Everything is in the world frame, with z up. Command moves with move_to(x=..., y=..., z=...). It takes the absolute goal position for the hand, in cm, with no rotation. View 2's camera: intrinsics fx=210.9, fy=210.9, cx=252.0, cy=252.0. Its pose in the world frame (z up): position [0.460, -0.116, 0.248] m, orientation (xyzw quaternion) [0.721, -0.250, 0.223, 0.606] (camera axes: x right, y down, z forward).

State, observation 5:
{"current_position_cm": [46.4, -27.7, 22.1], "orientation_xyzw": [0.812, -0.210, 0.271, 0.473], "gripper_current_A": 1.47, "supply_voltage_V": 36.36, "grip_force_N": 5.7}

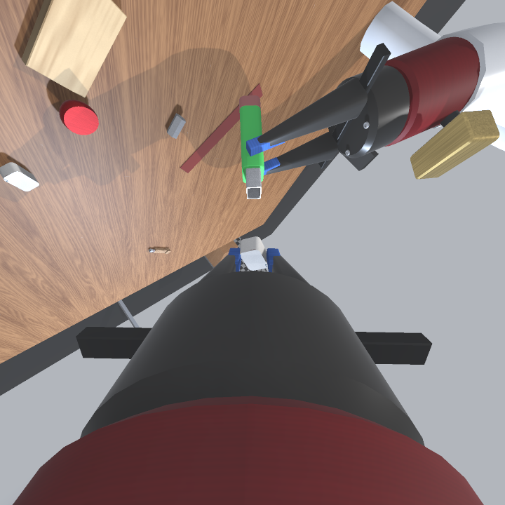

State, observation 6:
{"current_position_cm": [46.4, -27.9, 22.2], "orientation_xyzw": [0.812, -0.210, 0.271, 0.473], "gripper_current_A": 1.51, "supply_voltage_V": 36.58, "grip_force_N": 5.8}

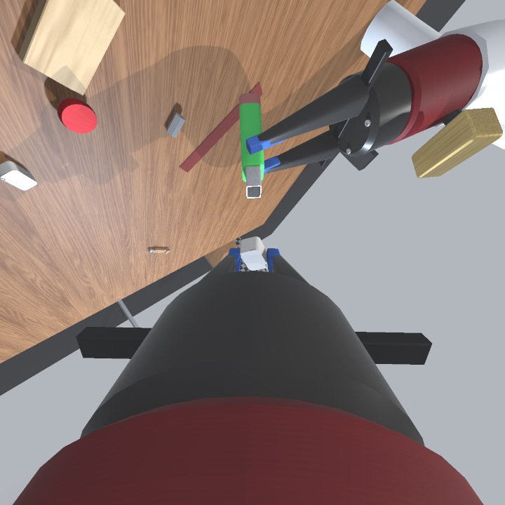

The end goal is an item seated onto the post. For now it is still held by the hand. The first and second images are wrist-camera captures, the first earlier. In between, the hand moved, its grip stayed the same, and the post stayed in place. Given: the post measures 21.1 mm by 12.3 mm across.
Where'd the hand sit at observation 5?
[46.4, -27.7, 22.1]
